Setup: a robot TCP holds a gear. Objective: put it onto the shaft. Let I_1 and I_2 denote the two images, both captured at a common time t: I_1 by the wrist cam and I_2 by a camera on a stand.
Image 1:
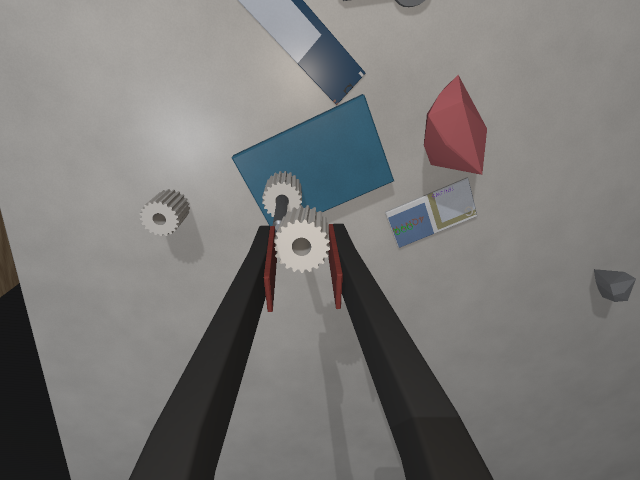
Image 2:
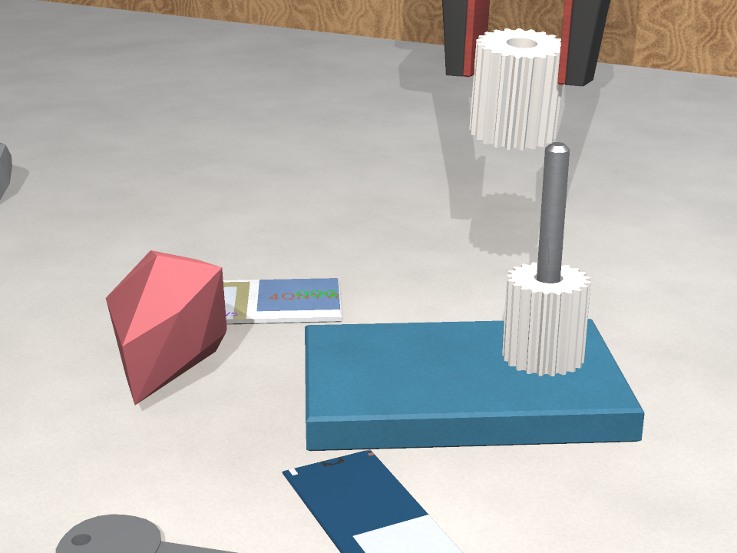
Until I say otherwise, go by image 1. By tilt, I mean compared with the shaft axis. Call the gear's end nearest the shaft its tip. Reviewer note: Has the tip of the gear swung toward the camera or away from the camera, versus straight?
The tip has swung 6.4° away from the camera.
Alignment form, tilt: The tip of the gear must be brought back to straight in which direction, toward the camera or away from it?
The tip must be brought back 6.4° toward the camera.
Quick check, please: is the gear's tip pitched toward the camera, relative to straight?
No
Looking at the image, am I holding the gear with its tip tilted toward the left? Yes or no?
No
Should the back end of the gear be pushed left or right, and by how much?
Right, 4.6°
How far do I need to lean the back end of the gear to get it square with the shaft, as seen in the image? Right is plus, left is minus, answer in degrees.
4.6°
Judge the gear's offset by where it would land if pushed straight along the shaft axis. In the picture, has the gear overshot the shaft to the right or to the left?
It has overshot to the right.
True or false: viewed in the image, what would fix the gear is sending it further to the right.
False
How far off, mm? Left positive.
-11 mm
